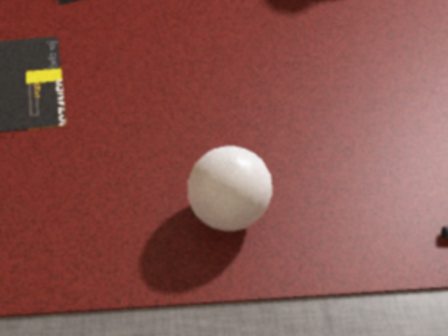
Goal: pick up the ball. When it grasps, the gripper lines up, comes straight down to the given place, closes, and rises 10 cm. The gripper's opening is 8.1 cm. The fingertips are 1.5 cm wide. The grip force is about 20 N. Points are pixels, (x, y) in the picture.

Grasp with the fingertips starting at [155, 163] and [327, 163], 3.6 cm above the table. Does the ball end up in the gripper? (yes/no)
no
